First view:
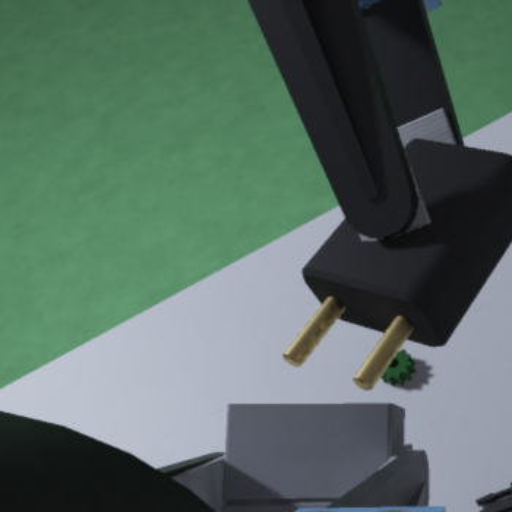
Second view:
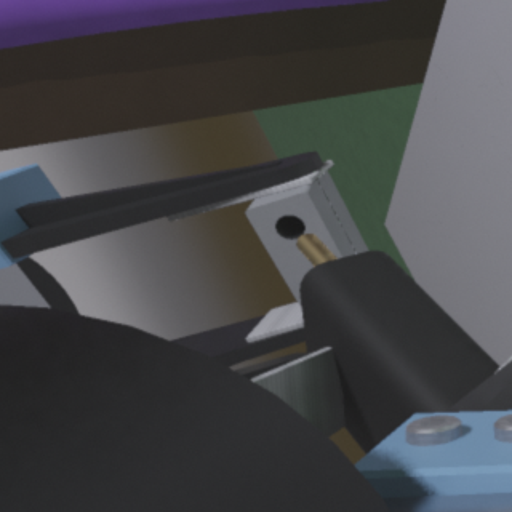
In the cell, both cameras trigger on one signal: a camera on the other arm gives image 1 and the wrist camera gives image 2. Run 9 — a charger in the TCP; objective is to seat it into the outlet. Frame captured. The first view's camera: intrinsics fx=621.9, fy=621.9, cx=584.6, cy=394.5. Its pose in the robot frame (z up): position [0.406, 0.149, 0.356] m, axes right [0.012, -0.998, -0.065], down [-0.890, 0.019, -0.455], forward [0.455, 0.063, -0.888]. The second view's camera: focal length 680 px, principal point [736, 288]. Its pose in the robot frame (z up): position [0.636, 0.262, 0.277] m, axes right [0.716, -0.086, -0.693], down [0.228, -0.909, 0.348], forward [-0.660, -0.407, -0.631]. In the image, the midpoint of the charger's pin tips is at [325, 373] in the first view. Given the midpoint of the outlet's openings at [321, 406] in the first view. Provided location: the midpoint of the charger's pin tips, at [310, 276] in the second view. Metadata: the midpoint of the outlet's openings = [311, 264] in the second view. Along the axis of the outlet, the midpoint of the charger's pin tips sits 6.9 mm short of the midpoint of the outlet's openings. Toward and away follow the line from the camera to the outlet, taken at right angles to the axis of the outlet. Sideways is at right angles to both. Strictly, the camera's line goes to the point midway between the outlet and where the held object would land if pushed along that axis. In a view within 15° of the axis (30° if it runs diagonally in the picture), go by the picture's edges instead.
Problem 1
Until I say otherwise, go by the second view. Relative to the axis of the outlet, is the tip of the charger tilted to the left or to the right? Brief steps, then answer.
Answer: Tip at [310, 276]
30 mm back along its center line: [379, 354]
If it were straight, that would be at [293, 328]
The difference has a component of 91.5 px to the right
At about 5.86 px/mm, that's 91.5 / 5.86 = 15.6 mm
Its tail end leans asin(15.6 / 30) = 31° that way, so its tip points to the left
So: left
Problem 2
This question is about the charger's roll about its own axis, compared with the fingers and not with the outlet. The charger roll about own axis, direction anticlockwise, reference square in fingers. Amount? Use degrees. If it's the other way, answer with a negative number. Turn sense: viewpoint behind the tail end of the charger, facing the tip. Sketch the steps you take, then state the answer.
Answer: Across its tip, its midline runs from [299, 279] to [320, 273]
Square in the fingers, that would run from [300, 281] to [319, 271]
So it's rolled about 17° clockwise
So: -17
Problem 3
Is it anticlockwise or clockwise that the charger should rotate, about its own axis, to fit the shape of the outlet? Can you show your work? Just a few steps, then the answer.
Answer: Across its tip, its midline runs from [299, 279] to [320, 273]
Matched to the outlet, that would run from [300, 281] to [319, 271]
So it's rolled about 18° clockwise
So: anticlockwise
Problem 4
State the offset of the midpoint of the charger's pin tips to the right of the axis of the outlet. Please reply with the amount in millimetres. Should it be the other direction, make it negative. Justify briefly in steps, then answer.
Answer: Tip at [310, 276], outlet at [311, 264]
Gap along the axis ≈ 6.9 mm
Pushed straight in, it lands at [313, 266]
Its miss has a component of 1.9 px to the right
Scale that way ≈ 5.08 px/mm
Offset = 1.9 / 5.08 = 0.4 mm
So: 0.4
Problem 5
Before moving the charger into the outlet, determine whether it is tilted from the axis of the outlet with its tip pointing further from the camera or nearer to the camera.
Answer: nearer
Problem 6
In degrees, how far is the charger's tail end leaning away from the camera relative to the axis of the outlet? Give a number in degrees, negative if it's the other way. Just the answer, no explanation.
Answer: 9
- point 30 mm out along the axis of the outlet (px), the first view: [326, 265]
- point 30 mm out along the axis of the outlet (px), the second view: [296, 312]
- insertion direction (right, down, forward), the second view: [-0.43, -0.34, 0.84]
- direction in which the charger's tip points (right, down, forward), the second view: [-0.73, -0.54, 0.42]
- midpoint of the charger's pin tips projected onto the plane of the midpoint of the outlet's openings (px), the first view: [323, 406]
